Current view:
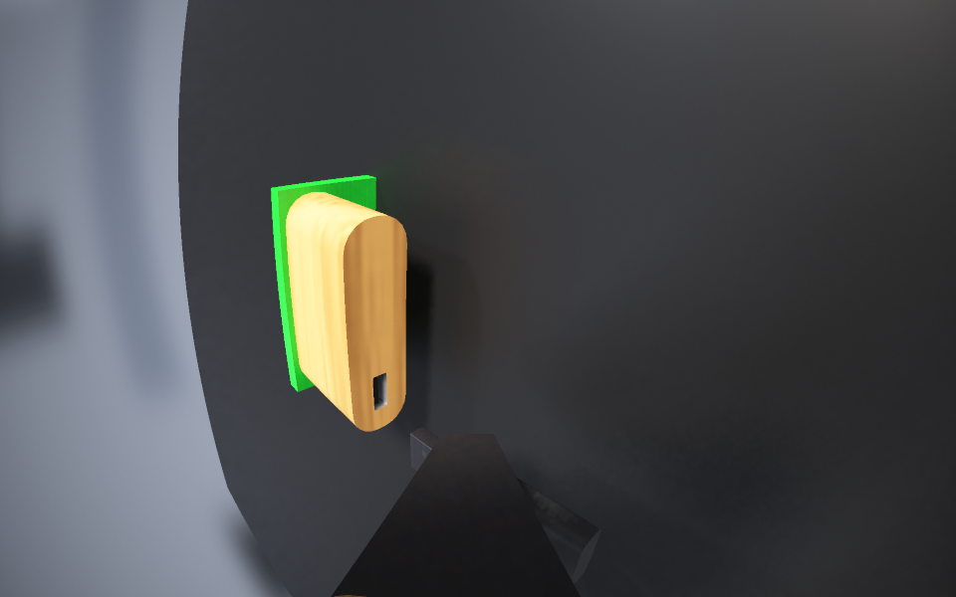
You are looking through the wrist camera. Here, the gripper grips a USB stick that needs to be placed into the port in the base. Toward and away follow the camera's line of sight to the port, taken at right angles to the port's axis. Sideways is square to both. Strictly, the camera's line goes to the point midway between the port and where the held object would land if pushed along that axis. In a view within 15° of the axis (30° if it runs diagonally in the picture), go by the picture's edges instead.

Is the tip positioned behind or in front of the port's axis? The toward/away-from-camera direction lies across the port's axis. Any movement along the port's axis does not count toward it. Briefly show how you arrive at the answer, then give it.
Tip at (416, 446), port at (380, 391)
Gap along the axis ≈ 26.1 mm
Pushed straight in, it lands at (361, 399)
Its miss has a component of 9.7 px toward the viewer
Scale that way ≈ 2.23 px/mm
Offset = 9.7 / 2.23 = 4.3 mm
=> in front
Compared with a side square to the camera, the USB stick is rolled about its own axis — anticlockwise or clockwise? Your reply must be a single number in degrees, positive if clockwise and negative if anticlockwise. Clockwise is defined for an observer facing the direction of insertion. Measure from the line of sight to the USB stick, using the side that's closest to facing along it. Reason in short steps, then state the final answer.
Across its tip, its midline runs from (410, 450) to (422, 443)
Square to the camera, that would run from (411, 453) to (421, 440)
So it's rolled about 35° clockwise
=> 35
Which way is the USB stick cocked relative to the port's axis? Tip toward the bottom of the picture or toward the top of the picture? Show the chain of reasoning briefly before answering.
Tip at (416, 446)
50 mm back along its center line: (574, 554)
If it were straight, that would be at (569, 562)
The difference has a component of 9.4 px toward the top of the picture
At about 4.63 px/mm, that's 9.4 / 4.63 = 2.0 mm
Its back end leans asin(2.0 / 50) = 2° that way, so its tip points toward the bottom of the picture
=> down
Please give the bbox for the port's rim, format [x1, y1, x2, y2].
[372, 372, 387, 410]
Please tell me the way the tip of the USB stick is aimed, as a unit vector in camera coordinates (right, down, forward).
[-0.73, -0.31, 0.61]
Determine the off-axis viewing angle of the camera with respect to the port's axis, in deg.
48
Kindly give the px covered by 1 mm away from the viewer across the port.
2.2
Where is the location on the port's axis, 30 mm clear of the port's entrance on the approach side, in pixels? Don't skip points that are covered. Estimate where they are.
(446, 444)
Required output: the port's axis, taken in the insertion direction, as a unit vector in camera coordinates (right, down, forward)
[-0.71, -0.34, 0.61]
